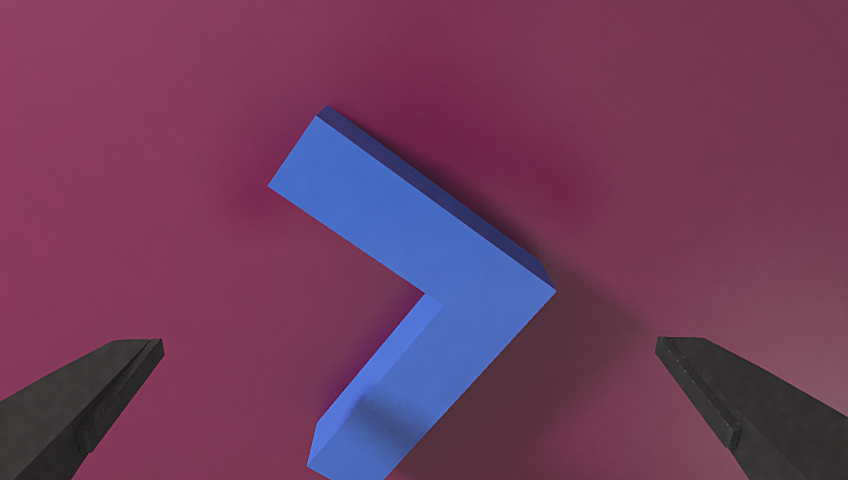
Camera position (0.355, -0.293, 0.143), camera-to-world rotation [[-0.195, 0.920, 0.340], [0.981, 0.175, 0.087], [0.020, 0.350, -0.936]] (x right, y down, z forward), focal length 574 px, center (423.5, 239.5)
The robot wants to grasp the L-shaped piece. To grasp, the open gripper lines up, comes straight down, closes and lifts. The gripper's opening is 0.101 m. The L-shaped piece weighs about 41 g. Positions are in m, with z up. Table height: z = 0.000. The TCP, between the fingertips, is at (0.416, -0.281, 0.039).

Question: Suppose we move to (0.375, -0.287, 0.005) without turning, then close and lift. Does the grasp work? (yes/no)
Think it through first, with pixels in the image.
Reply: Open fingertips: (207, 118) and (632, 119)
Their height above the table: 0.005 m
Way in: clear.
The fingers overlap it by 0.014 m from their tips.
They meet a corner or a slope.
That's too steep for friction to hold.
Answer: no
